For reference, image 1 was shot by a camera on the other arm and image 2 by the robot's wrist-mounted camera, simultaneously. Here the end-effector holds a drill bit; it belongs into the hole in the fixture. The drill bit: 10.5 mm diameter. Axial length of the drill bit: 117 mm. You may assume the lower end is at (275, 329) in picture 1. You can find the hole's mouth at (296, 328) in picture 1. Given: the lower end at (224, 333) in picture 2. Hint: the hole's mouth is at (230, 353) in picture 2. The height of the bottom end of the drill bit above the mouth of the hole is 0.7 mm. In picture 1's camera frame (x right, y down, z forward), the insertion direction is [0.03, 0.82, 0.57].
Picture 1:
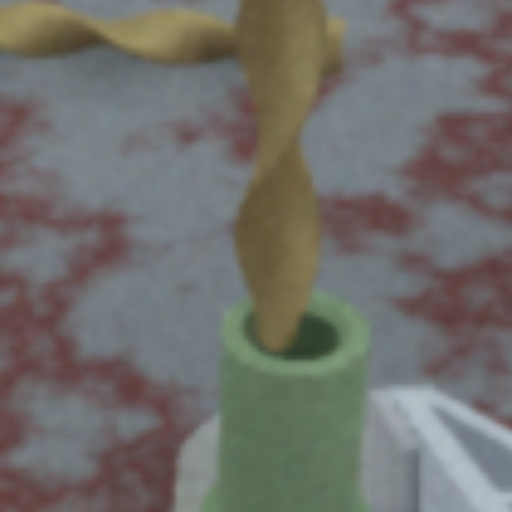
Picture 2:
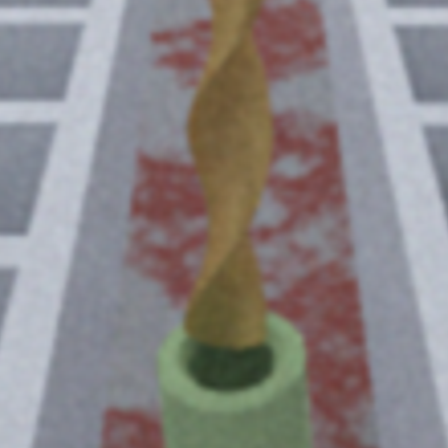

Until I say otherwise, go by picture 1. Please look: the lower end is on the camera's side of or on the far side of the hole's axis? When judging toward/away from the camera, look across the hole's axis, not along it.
camera's side
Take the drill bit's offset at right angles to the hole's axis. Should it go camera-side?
No.
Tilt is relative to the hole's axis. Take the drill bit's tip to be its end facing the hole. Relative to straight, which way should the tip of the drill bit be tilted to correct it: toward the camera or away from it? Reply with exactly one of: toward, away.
away
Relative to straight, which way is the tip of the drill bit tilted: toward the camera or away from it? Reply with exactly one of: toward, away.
toward
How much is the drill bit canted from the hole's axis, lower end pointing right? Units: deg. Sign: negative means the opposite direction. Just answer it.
1
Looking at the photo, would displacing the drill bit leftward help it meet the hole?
No
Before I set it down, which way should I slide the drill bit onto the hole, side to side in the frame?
Right
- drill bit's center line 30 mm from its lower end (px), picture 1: (279, 104)
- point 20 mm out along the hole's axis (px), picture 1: (303, 190)
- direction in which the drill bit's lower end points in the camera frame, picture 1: [0.04, 0.87, 0.49]
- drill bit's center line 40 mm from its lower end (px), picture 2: (231, 32)
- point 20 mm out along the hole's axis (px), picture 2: (217, 205)
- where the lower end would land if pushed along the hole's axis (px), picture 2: (225, 338)
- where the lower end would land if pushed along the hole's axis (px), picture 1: (274, 333)
